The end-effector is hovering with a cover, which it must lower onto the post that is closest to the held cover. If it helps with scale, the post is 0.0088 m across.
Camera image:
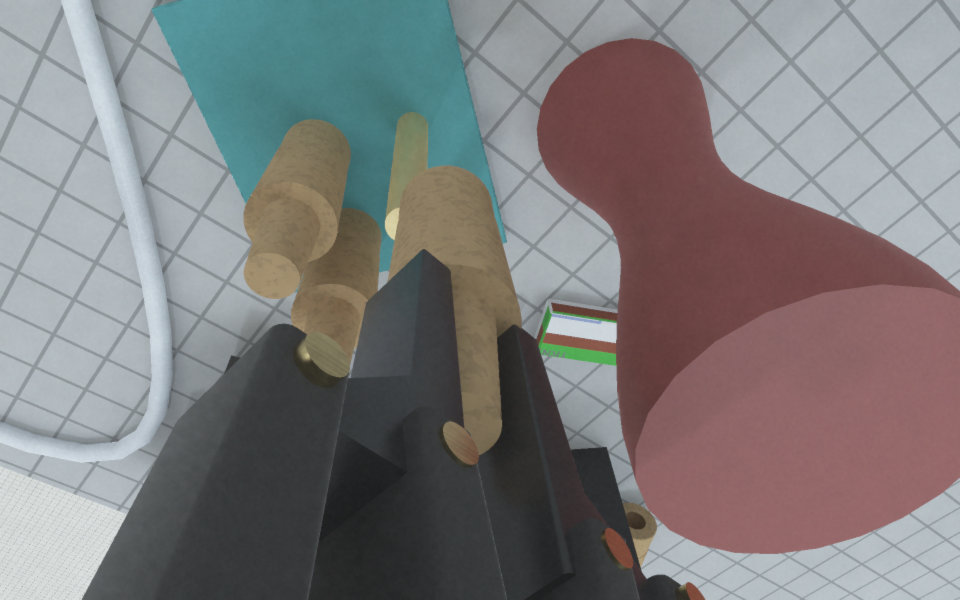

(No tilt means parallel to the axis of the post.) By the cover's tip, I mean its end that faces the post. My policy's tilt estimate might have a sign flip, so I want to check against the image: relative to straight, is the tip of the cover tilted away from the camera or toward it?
The tip is tilted away from the camera.

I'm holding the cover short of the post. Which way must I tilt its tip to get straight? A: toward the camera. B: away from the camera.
A

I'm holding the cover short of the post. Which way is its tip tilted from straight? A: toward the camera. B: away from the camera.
B

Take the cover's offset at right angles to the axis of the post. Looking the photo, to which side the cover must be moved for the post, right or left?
Left

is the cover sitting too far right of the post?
yes

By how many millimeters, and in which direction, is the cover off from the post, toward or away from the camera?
5.0 mm toward the camera
